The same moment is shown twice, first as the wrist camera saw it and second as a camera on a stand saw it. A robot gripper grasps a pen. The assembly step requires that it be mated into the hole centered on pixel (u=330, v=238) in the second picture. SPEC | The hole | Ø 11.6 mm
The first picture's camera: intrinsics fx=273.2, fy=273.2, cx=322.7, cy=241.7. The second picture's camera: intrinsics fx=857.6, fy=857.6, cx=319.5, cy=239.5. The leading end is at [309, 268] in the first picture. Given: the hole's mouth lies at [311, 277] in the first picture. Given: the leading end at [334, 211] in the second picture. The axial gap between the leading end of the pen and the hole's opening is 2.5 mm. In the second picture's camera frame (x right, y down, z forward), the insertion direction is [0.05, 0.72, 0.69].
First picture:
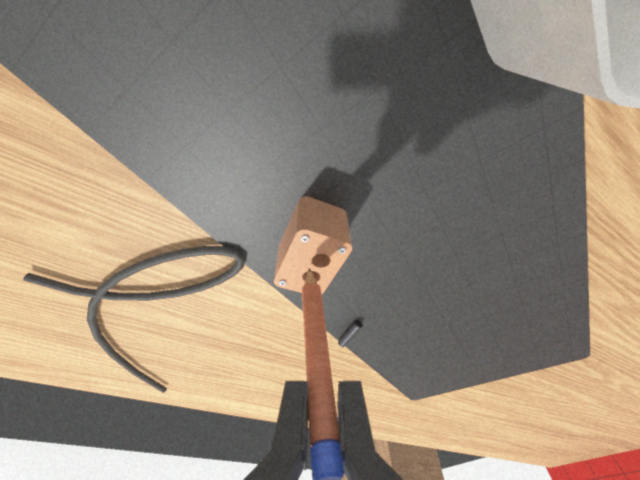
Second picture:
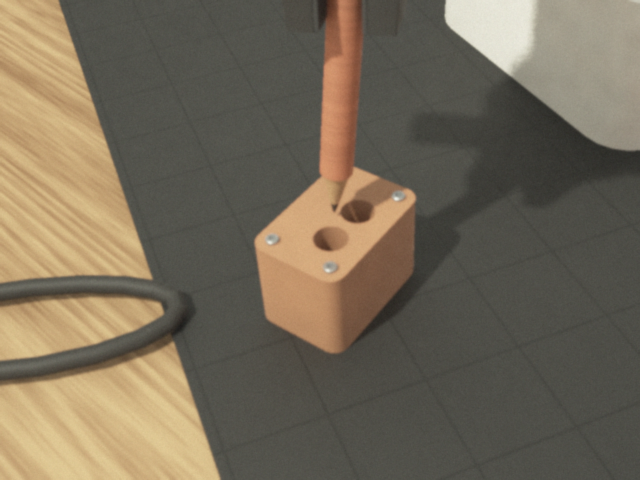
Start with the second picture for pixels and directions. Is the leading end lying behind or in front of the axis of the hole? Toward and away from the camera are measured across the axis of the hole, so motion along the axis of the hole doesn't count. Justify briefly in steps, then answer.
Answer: The second picture: leading end at [334, 211], hole at [330, 238]
The first picture: leading end at [309, 268], hole at [311, 277]
Let g be the gap along the axis, d the offset away from the second picture's camera, and s the offset to the right in the second picture
s ≈ 1.6 mm
In the second picture it looks 8.8 mm out along the axis: 0.72 g + 0.69 d = 8.8
In the first picture it looks -5.0 mm out along the axis: 0.74 g - 0.65 d - 0.19 s = -5.0
Solving: g = 2.5 mm, d = 10.1 mm
Answer: Behind
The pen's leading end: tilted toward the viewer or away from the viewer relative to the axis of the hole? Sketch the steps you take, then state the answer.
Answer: If it were straight, the pen would be seen about 48° from end-on
It's seen about 50° from end-on
Its tail end leans 50 - 48 = 2° away from the viewer, so its leading end points toward the viewer
Answer: Toward
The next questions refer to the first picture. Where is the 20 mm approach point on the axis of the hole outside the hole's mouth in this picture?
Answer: [311, 303]
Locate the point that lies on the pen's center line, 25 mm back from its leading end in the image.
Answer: [312, 301]
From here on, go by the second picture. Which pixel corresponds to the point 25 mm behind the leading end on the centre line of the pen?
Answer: [337, 148]
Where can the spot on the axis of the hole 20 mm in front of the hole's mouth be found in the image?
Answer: [327, 190]
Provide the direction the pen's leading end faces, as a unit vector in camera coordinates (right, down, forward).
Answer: [-0.03, 0.74, 0.67]
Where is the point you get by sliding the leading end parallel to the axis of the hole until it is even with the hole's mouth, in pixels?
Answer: [334, 217]
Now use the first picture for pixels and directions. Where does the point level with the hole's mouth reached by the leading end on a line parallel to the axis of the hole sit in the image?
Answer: [309, 265]
